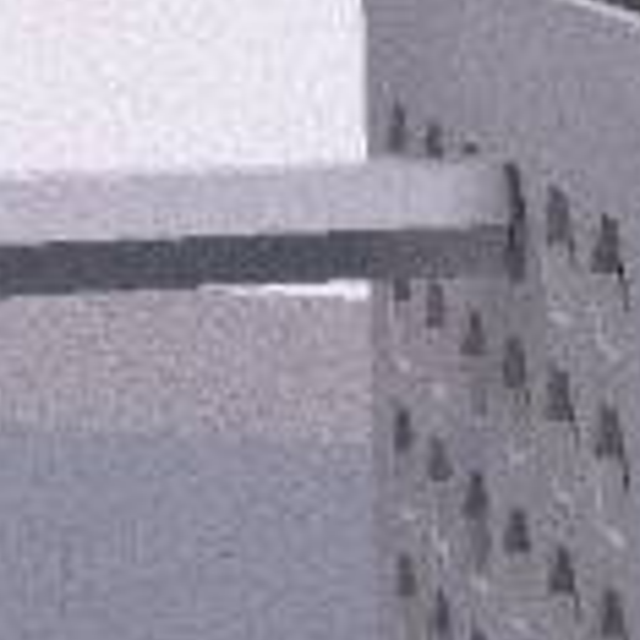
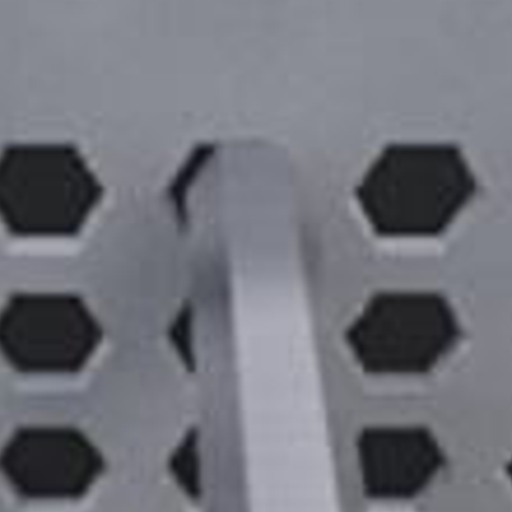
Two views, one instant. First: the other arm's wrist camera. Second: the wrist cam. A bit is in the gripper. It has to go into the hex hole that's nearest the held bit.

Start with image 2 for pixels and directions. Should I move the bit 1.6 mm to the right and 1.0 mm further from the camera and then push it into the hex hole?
No. That move goes the wrong way. Shift the bit 1.6 mm to the left and 1.0 mm further from the camera. Then slide it straight in.
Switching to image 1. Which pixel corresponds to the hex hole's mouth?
x=512, y=228
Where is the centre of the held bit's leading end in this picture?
x=503, y=215
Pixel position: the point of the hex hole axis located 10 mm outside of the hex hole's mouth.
x=380, y=233
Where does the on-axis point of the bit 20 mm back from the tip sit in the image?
x=234, y=225
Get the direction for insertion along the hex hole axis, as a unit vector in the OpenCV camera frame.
[0.94, -0.06, 0.34]
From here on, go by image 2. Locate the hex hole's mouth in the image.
x=229, y=198
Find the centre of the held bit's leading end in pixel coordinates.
x=249, y=190
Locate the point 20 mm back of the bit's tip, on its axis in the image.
x=264, y=325
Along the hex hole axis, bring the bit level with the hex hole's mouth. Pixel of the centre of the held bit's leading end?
x=248, y=184
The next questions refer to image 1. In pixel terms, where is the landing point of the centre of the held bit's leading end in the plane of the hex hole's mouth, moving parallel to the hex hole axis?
x=516, y=214
